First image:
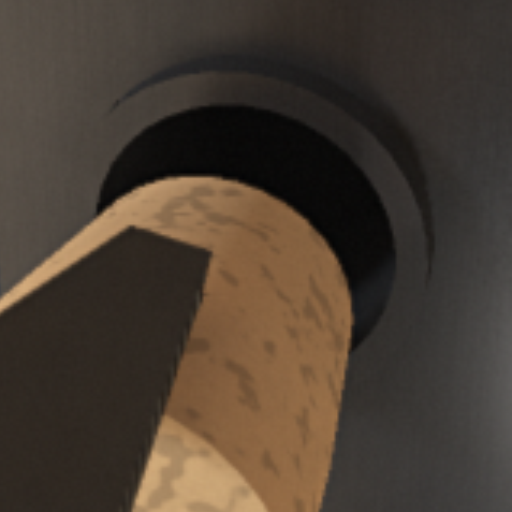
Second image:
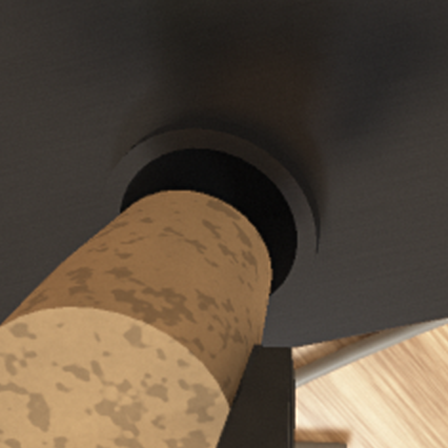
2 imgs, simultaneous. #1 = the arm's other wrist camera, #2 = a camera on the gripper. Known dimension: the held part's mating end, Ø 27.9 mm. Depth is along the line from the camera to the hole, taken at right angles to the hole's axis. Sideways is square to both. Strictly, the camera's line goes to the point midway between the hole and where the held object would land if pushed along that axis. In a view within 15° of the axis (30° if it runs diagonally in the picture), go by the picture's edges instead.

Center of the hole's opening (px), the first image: (246, 249)
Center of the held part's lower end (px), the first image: (214, 306)
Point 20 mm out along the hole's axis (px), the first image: (191, 347)
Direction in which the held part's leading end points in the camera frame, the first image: [0.02, -0.50, 0.86]
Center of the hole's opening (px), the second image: (208, 233)
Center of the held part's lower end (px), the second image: (190, 267)
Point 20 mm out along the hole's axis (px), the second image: (175, 292)
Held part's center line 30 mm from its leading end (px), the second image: (127, 377)
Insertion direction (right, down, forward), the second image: [0.02, -0.50, 0.86]
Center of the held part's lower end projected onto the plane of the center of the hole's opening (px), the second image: (209, 233)
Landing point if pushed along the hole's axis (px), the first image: (246, 249)

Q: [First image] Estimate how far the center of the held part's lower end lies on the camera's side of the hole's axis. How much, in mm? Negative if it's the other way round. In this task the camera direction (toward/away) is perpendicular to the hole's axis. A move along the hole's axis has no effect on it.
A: 0

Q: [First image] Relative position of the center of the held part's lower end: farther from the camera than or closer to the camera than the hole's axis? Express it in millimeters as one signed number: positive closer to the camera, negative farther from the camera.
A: 0

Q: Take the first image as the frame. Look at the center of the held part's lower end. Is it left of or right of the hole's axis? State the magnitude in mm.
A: 0 mm

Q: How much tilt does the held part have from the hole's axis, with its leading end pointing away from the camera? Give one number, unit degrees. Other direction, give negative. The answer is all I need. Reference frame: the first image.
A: 0
